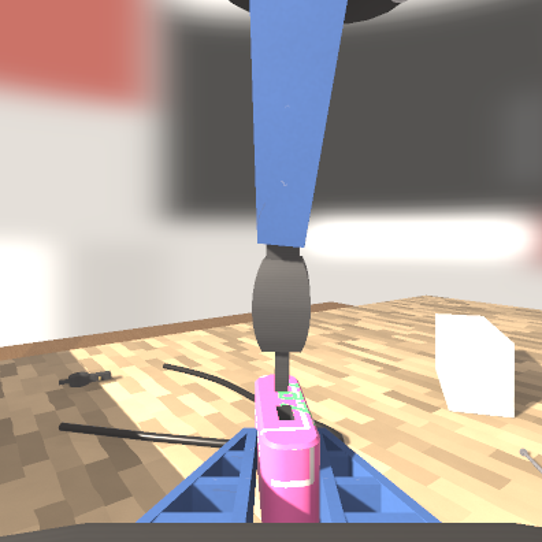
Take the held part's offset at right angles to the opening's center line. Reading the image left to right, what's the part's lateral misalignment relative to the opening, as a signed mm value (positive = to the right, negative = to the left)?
-0.6 mm

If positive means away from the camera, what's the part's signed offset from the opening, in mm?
-1.0 mm

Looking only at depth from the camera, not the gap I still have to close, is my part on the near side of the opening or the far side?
It's on the near side.

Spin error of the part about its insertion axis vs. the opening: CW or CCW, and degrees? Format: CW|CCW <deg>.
CW 9

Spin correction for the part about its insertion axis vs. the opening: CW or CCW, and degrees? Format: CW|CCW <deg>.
CCW 9

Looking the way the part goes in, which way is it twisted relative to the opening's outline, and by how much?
Clockwise, 9°
